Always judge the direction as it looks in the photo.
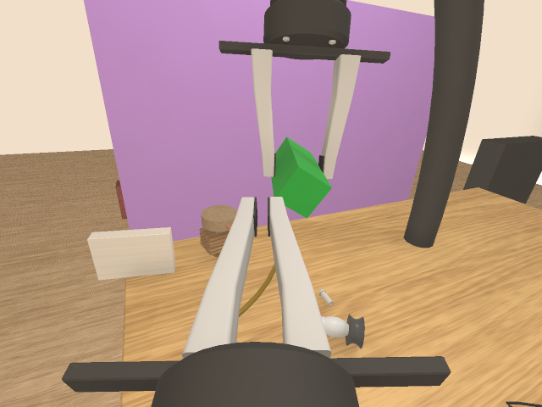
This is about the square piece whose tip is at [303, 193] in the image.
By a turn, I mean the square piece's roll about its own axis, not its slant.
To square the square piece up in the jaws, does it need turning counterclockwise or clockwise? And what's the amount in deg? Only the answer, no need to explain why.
Counterclockwise, 31°
